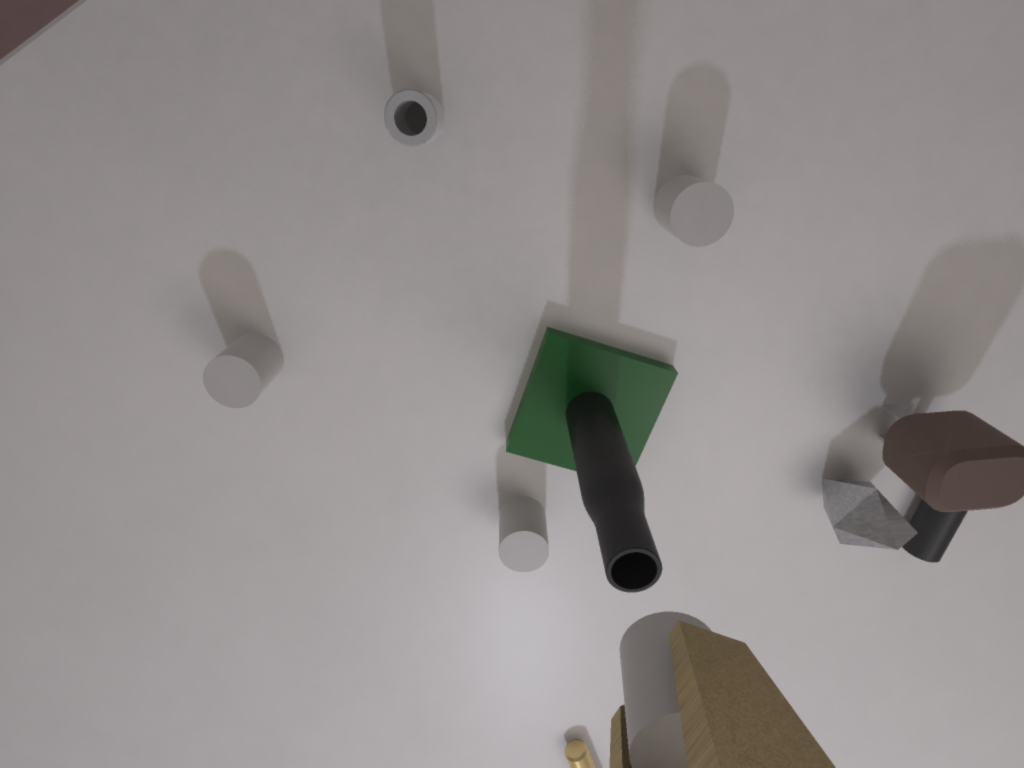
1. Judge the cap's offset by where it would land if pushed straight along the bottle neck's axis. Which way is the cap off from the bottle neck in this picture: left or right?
right
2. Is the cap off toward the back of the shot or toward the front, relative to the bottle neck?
Toward the front
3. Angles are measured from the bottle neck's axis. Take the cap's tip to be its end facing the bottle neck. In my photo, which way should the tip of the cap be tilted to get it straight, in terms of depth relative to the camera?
Toward the camera
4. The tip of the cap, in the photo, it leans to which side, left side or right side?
right
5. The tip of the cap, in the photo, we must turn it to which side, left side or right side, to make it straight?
left
